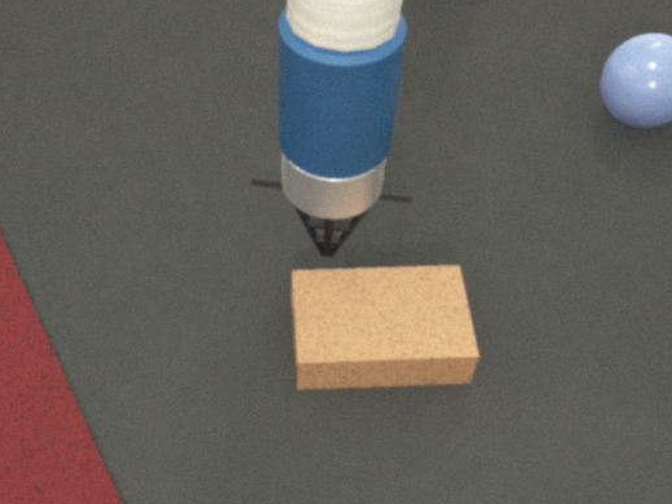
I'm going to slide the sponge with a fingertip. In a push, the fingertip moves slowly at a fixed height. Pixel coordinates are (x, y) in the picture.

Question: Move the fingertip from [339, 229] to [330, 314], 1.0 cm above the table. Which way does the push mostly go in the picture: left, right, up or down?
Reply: down

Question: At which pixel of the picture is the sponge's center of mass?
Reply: [379, 326]

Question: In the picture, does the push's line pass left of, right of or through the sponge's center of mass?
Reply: Left of it

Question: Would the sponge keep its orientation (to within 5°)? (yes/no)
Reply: no
